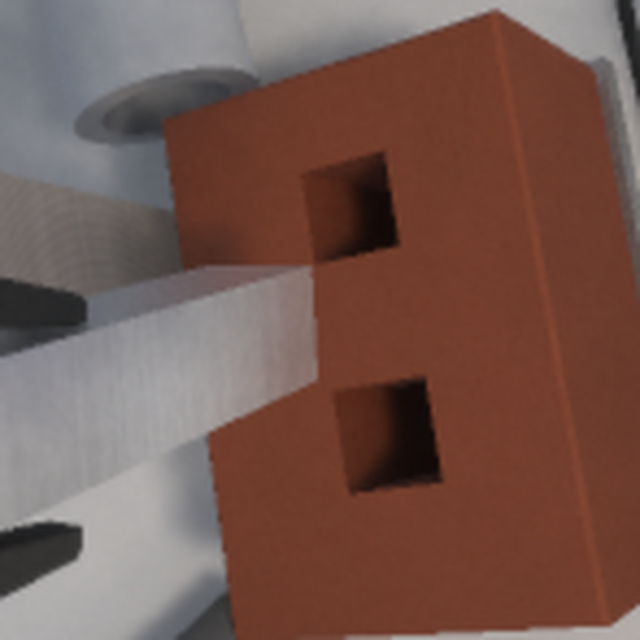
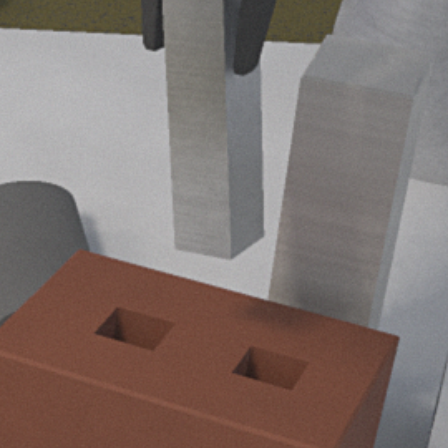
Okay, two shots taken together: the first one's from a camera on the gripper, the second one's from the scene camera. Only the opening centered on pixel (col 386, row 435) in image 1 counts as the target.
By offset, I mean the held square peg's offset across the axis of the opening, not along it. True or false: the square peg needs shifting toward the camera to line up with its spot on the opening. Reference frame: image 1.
True
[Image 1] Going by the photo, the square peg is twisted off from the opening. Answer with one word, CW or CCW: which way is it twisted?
CW
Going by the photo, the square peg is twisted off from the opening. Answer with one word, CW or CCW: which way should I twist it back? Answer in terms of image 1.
CCW
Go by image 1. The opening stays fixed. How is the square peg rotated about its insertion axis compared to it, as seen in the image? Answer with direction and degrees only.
clockwise 12 degrees
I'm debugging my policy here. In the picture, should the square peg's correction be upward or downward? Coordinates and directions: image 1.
Downward
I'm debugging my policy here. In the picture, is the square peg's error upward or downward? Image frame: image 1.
Upward
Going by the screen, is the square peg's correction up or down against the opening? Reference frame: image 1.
The correction is down on the screen.
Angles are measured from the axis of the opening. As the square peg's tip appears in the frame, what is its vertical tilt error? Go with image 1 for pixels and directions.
Tip tilted up
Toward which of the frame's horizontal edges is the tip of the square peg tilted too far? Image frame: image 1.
Toward the top edge
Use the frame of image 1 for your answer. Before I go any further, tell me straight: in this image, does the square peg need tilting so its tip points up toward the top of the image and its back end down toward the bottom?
No
